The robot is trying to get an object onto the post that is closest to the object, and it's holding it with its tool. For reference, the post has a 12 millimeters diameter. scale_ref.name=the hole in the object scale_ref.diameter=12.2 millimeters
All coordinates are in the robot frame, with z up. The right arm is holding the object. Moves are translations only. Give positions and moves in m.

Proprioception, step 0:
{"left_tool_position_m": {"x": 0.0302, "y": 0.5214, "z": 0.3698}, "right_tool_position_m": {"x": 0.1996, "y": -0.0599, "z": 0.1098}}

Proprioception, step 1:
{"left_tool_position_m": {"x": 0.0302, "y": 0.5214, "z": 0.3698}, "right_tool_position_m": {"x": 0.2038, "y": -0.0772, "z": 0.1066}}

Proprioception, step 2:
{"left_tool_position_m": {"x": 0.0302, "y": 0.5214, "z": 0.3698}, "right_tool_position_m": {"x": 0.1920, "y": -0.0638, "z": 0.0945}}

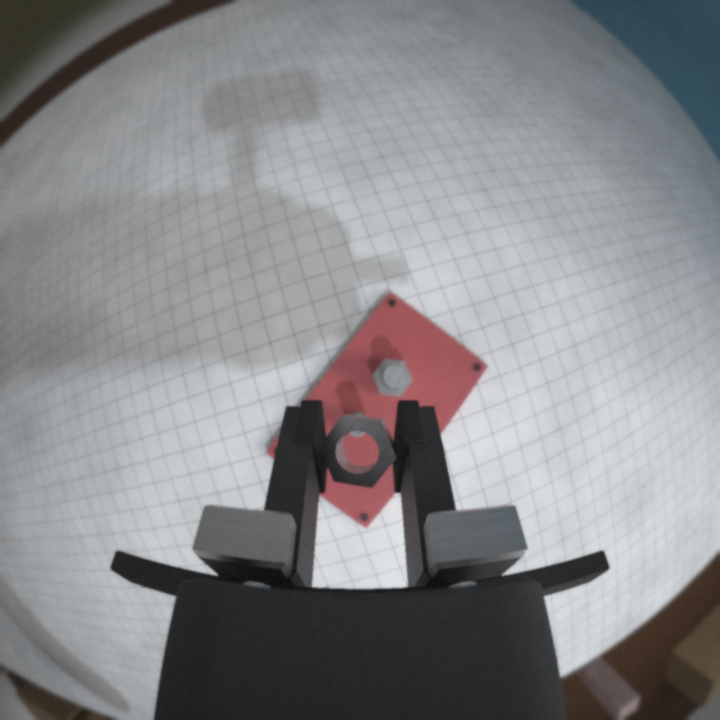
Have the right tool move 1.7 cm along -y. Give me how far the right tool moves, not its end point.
{"x": 0.0000, "y": -0.0170, "z": 0.0000}
